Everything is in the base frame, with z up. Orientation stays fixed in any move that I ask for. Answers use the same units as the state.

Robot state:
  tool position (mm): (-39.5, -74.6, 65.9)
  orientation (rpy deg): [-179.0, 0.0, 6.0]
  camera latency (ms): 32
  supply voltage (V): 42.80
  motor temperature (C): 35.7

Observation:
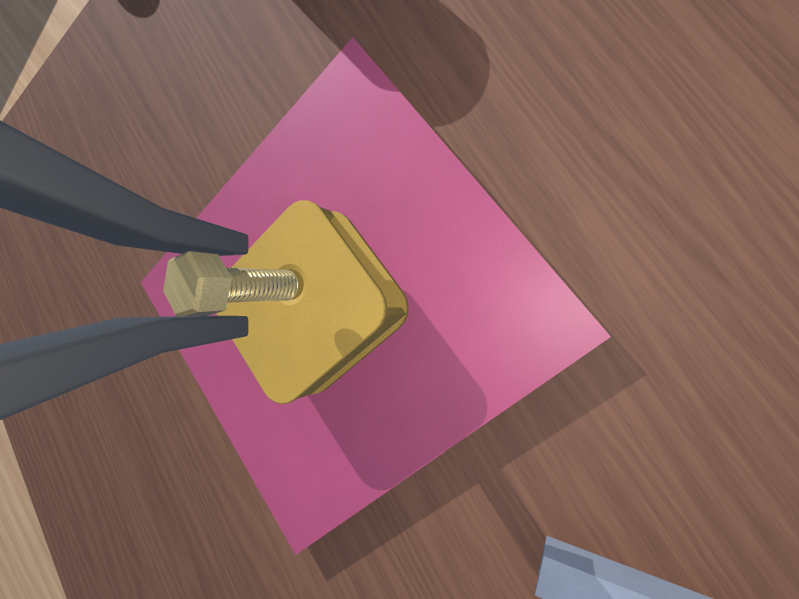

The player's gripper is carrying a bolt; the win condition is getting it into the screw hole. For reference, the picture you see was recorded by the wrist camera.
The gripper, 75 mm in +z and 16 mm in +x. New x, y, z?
(-23.5, -74.6, 140.9)
